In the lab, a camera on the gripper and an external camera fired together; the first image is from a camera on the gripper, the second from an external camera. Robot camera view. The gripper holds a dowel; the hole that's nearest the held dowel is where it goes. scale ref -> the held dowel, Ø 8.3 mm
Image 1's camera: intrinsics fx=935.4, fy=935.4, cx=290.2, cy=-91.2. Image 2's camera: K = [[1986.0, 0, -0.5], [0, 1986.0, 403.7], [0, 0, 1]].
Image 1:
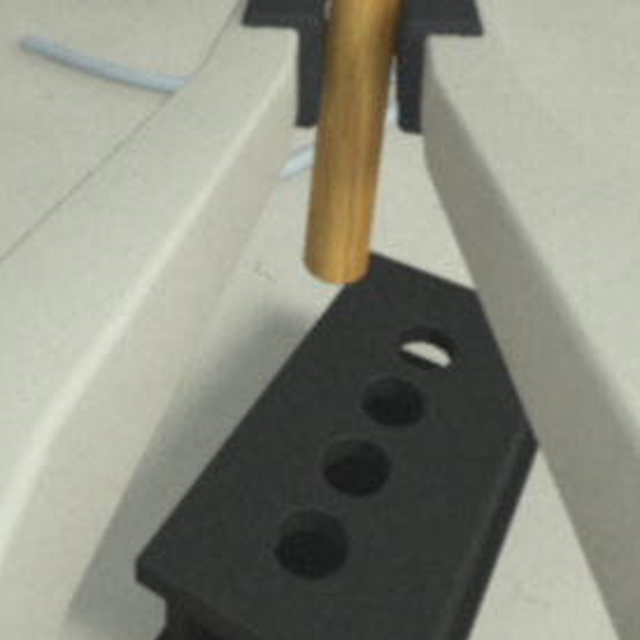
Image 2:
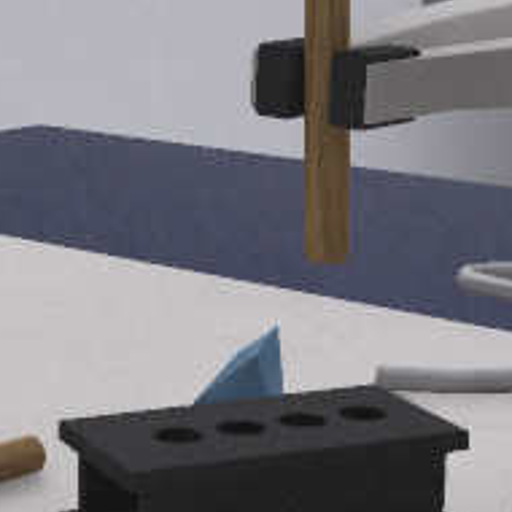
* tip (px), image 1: (334, 267)
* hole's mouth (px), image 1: (354, 464)
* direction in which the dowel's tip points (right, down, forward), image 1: [-0.08, 0.95, 0.30]
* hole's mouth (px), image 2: (302, 420)
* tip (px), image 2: (327, 260)
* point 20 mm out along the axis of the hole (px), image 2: (305, 320)
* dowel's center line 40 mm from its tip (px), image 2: (326, 46)
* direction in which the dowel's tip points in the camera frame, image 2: [0.04, 0.97, 0.25]
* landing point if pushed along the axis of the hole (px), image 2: (321, 424)
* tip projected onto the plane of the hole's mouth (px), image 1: (322, 461)
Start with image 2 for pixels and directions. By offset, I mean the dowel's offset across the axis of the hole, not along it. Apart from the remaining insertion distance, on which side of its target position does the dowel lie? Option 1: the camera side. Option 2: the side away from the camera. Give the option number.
1
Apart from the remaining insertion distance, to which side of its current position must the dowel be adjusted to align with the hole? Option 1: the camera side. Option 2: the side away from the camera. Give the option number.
2
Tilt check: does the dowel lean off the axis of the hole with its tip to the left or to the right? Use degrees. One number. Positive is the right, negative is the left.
+2
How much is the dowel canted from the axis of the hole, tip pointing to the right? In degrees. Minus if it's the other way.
+2
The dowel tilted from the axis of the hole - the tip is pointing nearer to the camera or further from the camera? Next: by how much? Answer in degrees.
nearer, 2°
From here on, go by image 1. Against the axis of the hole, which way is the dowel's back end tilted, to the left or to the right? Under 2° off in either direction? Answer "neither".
right
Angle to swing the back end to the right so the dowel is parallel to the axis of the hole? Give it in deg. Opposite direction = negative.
-3
